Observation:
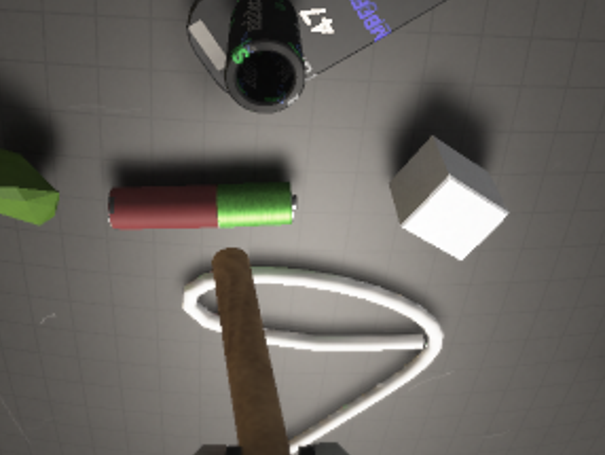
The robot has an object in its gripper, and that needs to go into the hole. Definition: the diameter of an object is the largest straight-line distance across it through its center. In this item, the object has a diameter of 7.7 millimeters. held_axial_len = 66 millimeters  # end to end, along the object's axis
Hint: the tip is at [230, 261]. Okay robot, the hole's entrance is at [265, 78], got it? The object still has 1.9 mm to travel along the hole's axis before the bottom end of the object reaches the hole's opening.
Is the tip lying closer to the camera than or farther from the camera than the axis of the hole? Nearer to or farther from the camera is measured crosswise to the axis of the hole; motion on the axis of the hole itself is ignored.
farther
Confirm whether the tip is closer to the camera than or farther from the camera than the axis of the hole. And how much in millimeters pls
farther, 41 mm
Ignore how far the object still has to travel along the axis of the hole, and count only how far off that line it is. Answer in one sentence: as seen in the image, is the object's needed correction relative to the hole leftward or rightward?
Its needed correction is rightward.
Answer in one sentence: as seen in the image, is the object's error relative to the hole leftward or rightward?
Its error is leftward.
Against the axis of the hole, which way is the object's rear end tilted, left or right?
right
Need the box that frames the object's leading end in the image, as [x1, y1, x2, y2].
[211, 247, 249, 275]
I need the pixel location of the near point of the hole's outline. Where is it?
[266, 51]
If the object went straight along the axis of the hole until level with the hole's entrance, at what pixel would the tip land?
[230, 255]
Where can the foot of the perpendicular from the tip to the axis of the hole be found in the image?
[265, 82]
